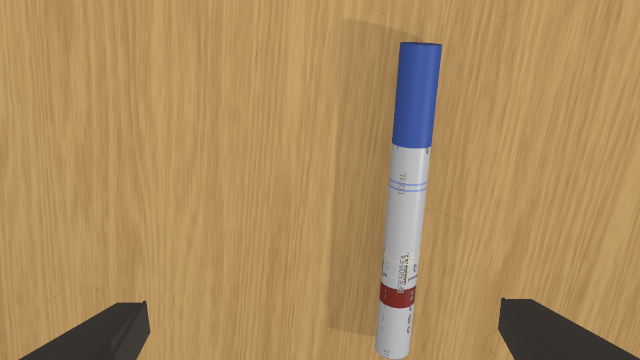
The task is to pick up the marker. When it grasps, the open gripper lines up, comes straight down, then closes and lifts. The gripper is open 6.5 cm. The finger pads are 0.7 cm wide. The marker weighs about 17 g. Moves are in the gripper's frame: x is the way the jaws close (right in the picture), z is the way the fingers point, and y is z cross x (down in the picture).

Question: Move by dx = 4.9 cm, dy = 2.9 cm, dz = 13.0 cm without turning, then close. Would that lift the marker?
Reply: Yes.

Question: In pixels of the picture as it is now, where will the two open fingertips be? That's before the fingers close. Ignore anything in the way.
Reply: (361, 205) and (511, 204)

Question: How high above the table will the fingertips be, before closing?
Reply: 0.6 cm

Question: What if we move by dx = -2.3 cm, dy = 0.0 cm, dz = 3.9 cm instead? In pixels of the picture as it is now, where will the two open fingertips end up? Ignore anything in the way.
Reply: (104, 231) and (358, 228)

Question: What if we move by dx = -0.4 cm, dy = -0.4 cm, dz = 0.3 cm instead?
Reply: (130, 286) and (474, 283)

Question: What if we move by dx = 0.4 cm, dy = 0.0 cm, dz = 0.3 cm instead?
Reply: (175, 307) and (516, 304)

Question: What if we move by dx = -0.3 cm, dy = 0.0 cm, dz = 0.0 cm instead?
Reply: (134, 316) and (485, 313)

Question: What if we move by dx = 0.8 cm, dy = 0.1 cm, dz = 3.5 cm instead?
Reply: (222, 239) and (484, 236)
